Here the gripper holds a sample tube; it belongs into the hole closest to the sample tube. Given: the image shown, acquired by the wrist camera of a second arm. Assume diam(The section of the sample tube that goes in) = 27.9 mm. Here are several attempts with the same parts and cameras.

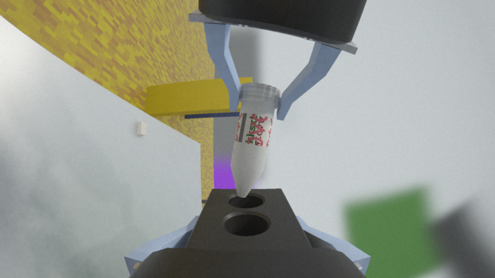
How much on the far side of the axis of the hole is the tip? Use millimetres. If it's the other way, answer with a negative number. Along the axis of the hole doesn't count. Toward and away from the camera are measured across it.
0
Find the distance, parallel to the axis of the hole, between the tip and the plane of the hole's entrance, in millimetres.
3 mm

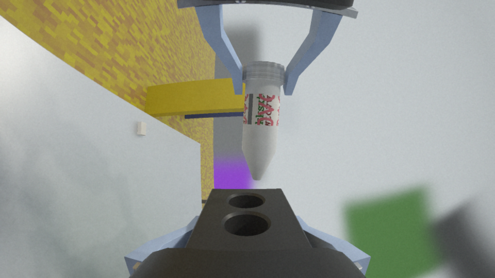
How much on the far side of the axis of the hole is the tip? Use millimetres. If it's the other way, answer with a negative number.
1
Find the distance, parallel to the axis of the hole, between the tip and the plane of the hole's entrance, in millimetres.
19 mm

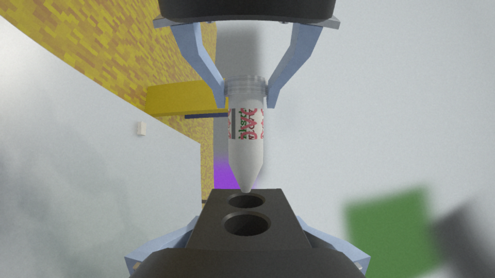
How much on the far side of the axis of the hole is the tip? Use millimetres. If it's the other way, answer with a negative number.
0
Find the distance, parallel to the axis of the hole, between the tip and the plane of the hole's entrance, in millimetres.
8 mm
